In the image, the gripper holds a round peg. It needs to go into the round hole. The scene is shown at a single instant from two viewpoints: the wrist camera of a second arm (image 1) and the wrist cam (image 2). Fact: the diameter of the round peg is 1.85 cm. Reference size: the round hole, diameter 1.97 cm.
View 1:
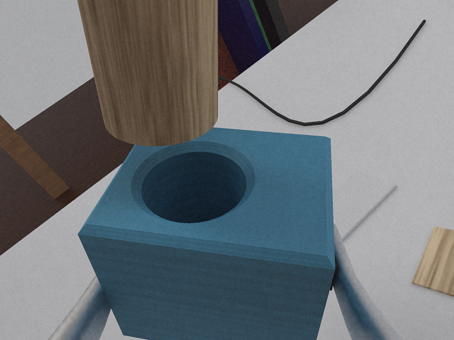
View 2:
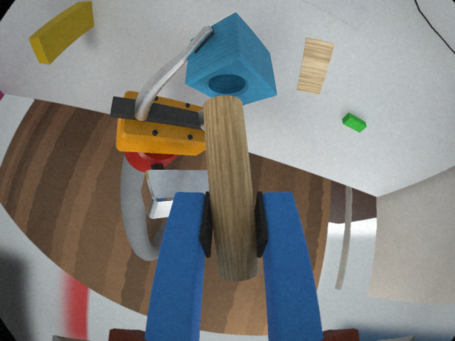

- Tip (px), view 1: (162, 115)
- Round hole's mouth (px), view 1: (193, 177)
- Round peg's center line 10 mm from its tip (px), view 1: (155, 55)
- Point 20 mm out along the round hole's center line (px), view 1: (181, 77)
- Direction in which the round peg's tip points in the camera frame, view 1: [-0.01, 0.79, 0.61]
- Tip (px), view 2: (222, 105)
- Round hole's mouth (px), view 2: (227, 86)
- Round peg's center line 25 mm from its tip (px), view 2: (227, 156)
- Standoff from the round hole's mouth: 12.8 mm
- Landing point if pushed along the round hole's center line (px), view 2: (222, 83)
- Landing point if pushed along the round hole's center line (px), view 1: (172, 173)
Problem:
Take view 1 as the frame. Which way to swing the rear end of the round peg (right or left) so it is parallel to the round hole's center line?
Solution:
Left
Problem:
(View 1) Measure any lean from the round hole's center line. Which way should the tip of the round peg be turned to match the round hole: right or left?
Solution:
Right
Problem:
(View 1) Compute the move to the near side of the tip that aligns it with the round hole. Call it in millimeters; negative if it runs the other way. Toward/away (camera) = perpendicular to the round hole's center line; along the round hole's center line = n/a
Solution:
1.9
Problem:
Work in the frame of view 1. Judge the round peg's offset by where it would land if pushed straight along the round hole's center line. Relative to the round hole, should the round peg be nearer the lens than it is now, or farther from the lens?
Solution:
Nearer
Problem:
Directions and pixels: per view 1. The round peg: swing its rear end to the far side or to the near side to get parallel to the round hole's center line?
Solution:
Near side
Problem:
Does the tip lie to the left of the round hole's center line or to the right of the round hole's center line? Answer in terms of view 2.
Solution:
Left
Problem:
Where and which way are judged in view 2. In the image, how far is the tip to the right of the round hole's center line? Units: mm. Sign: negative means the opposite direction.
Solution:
-2.2
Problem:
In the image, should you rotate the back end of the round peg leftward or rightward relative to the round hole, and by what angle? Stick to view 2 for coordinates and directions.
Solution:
Leftward, 4°
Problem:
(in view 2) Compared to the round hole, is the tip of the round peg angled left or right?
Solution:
Left.
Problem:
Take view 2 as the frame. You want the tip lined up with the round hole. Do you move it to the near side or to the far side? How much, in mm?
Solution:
Far side, 3.6 mm
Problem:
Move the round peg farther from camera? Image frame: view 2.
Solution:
Yes
